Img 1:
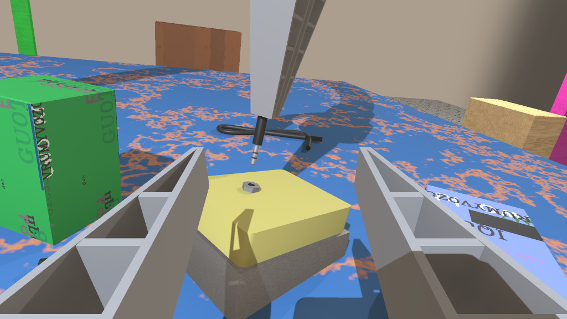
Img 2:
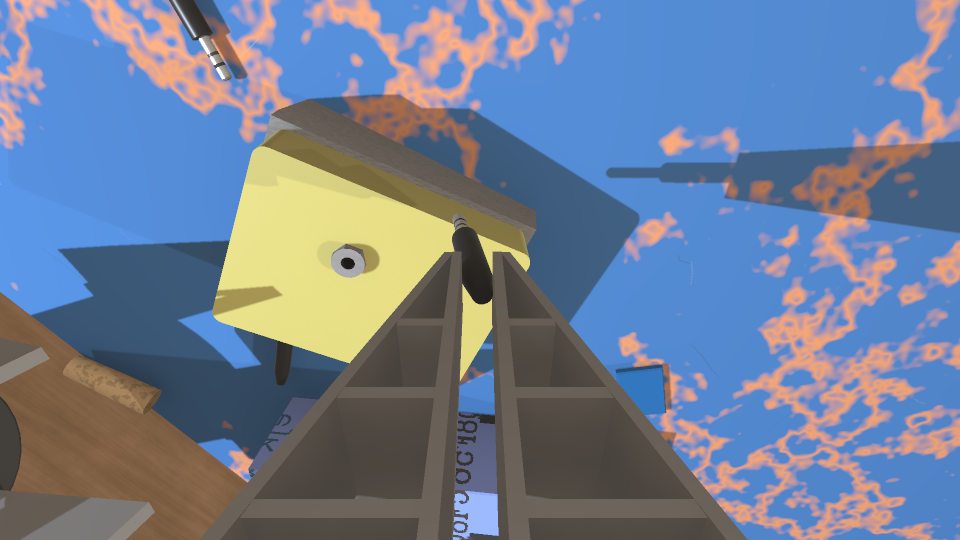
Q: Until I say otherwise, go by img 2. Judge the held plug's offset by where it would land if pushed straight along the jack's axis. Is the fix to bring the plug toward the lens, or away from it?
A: Away from the lens, 22.6 mm.
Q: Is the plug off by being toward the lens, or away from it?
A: Toward the lens, 22.6 mm.
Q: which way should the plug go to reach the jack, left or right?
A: left
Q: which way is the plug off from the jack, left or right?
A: right
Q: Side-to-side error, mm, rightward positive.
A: 27.5 mm
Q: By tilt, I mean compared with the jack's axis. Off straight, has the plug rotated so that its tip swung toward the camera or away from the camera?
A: Away from the camera
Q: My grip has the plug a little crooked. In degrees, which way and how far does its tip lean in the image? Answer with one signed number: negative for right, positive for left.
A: 6°
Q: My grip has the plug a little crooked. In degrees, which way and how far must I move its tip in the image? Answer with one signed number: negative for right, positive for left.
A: -6°
